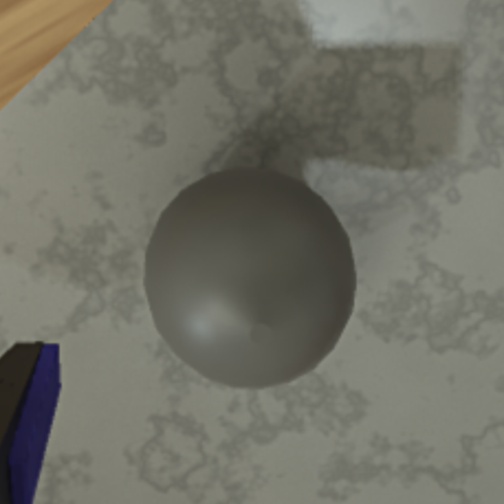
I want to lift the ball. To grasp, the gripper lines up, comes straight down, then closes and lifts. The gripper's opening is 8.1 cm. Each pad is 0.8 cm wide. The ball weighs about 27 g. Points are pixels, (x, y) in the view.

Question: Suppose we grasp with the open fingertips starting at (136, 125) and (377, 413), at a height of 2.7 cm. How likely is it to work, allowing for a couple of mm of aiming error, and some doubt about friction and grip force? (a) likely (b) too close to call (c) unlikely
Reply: b
